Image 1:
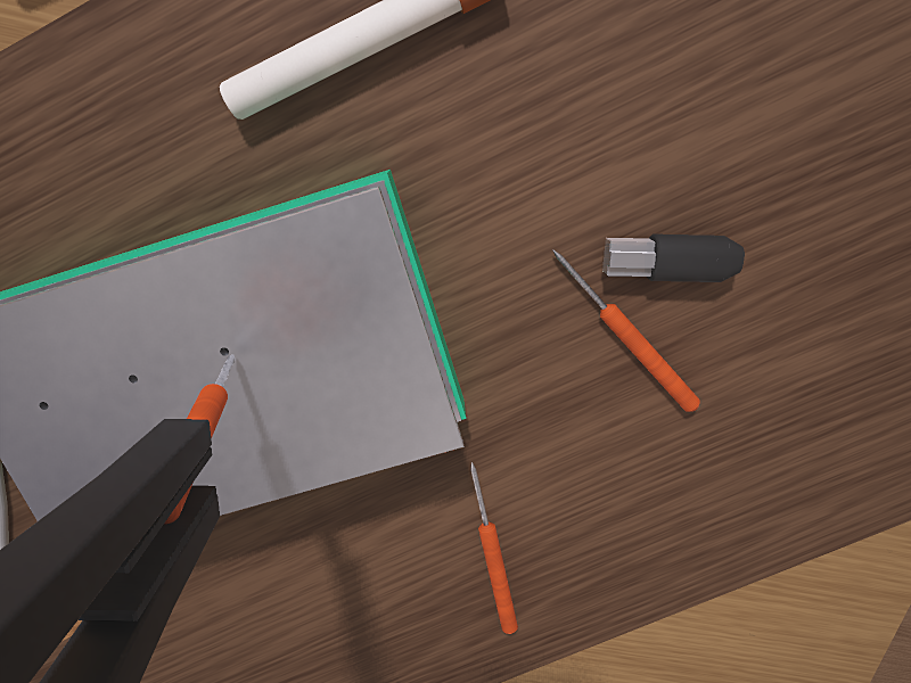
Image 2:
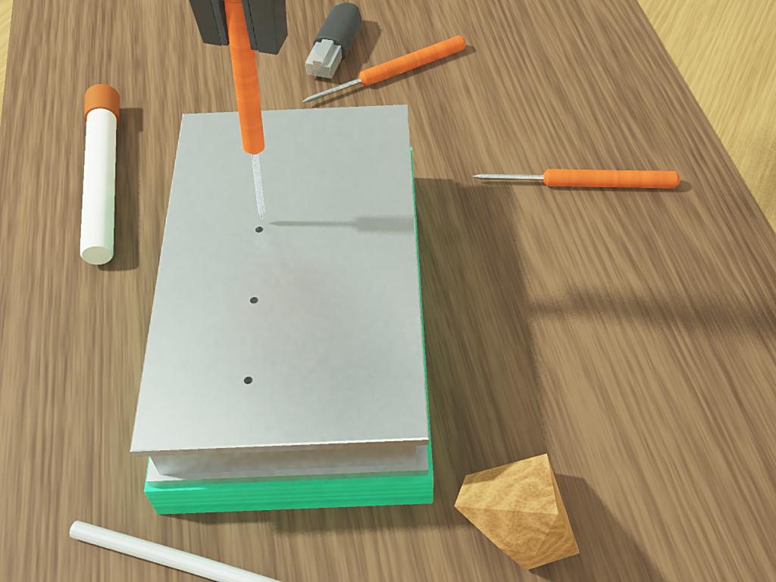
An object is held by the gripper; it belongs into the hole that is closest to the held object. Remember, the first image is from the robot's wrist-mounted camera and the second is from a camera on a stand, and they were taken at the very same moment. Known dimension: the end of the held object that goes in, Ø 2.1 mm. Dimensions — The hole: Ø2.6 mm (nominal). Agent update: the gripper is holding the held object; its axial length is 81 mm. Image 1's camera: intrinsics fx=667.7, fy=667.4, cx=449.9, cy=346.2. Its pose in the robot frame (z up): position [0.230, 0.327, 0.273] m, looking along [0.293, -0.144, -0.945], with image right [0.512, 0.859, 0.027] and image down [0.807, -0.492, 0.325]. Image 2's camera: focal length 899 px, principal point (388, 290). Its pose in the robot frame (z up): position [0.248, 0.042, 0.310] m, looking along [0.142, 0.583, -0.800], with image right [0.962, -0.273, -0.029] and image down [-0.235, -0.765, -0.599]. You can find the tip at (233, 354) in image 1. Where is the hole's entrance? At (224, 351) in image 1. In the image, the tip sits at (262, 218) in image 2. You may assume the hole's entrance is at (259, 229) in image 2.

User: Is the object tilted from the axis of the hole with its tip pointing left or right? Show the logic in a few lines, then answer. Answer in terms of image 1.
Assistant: Tip at (233, 354)
30 mm back along its center line: (213, 397)
If it were straight, that would be at (199, 395)
The difference has a component of 13.9 px right
At about 4.08 px/mm, that's 13.9 / 4.08 = 3.4 mm
Its tail end leans asin(3.4 / 30) = 7° that way, so its tip points left
Answer: Left

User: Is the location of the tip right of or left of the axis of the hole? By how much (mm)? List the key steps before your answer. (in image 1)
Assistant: Tip at (233, 354), hole at (224, 351)
Gap along the axis ≈ 2.0 mm
Pushed straight in, it lands at (235, 352)
Its miss has a component of 10.6 px right
Scale that way ≈ 3.45 px/mm
Offset = 10.6 / 3.45 = 3.1 mm
Answer: Right, 3.1 mm
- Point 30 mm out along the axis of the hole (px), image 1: (189, 391)
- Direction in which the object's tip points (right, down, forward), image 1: [-0.14, -0.34, 0.93]
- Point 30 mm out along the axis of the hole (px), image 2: (245, 164)
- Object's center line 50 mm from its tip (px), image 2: (247, 90)
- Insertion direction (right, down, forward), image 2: [0.03, 0.60, 0.80]
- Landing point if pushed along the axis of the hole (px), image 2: (263, 222)
